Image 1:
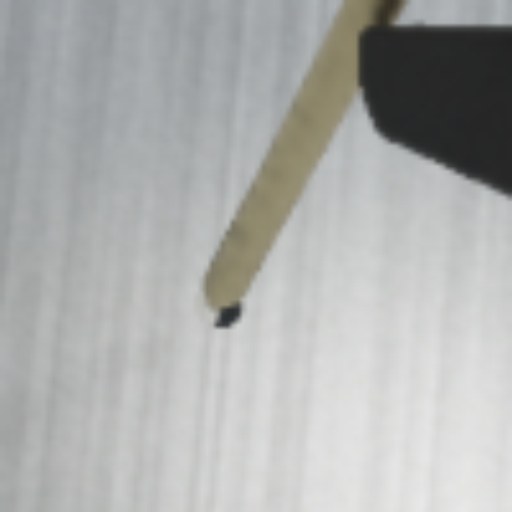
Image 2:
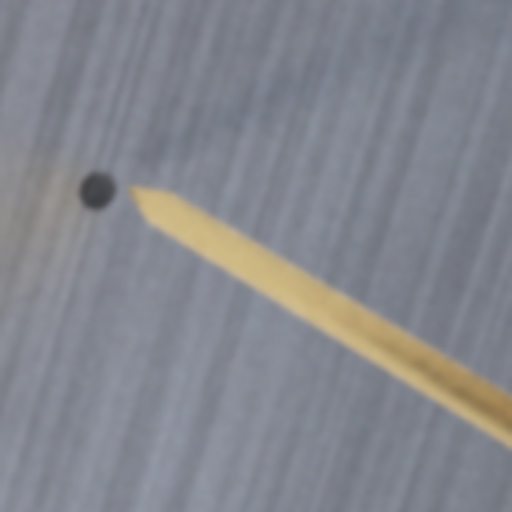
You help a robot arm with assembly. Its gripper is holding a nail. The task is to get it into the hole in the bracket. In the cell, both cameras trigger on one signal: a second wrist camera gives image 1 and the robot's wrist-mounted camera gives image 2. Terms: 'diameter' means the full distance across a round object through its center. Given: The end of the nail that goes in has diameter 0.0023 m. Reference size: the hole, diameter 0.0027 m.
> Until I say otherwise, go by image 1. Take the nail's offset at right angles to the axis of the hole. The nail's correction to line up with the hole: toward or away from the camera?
Away

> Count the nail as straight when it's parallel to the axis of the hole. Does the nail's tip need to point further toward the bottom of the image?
No

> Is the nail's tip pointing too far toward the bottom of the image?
Yes

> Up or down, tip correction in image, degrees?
Up 17.6°

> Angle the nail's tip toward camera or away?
toward
